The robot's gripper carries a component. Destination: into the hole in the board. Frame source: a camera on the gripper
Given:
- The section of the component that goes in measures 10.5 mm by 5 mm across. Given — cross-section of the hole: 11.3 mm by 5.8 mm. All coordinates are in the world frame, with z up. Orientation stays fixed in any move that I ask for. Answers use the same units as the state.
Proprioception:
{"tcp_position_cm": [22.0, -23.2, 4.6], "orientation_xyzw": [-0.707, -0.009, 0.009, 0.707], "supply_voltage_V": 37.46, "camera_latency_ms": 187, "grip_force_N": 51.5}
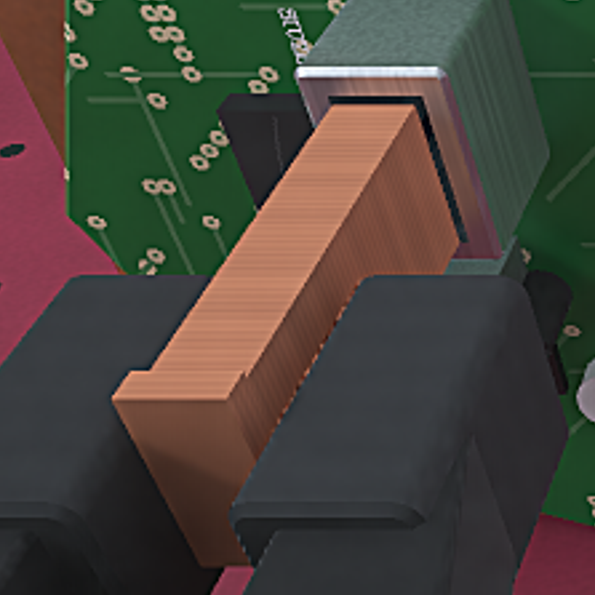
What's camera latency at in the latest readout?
187 ms
